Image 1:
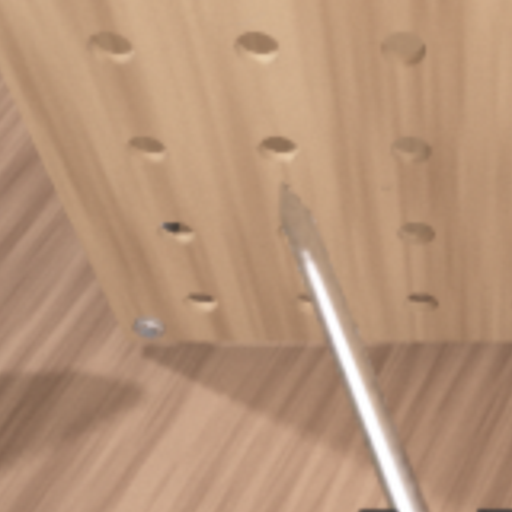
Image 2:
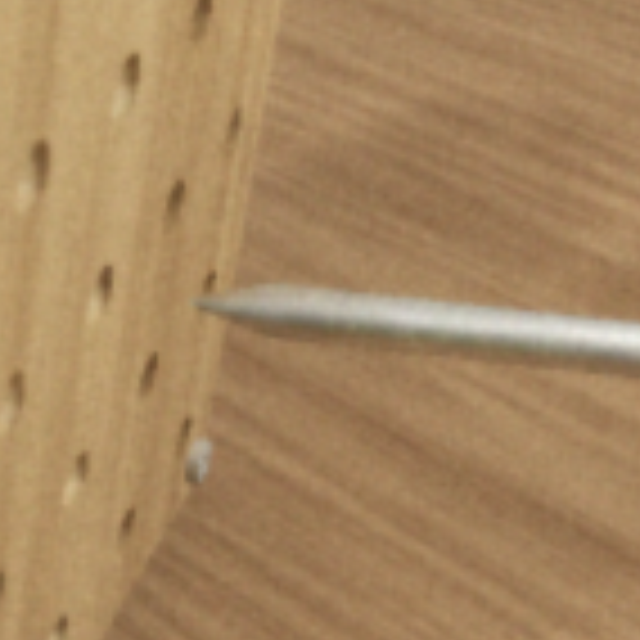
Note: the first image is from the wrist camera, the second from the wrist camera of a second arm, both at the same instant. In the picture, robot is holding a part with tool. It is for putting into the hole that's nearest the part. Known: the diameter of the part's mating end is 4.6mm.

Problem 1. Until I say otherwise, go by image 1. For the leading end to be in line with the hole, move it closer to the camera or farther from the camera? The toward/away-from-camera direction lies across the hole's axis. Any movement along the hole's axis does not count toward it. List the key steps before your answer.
Image 1: leading end at (282, 183), hole at (278, 150)
Image 2: leading end at (189, 301), hole at (100, 298)
Let g be the gap along the axis, d the offset away from image 1's camera, and s the offset to the right in image 1
s ≈ 1.1 mm
In image 1 it looks 4.4 mm out along the axis: 0.74 g + 0.67 d = 4.4
In image 2 it looks -1.8 mm across the axis (down is positive): 0.95 d - 0.33 s = -1.8
Solving: g = 7.3 mm, d = -1.5 mm
So: farther
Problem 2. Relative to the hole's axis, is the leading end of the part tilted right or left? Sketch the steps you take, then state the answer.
Leading end at (282, 183)
50 mm back along its center line: (396, 476)
If it were straight, that would be at (251, 497)
The difference has a component of 141.2 px right
At about 8.16 px/mm, that's 141.2 / 8.16 = 17.3 mm
Its back end leans asin(17.3 / 50) = 20° that way, so its leading end points left
So: left
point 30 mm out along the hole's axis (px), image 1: (261, 319)
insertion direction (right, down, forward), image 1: [0.00, -0.88, 0.47]
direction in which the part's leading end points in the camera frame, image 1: [-0.35, -0.83, 0.43]
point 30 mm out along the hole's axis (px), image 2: (457, 401)
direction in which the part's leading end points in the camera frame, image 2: [-0.99, -0.11, 0.04]
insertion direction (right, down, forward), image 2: [-0.90, -0.26, 0.35]
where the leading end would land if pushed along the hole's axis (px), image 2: (107, 278)
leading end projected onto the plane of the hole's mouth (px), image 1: (286, 144)
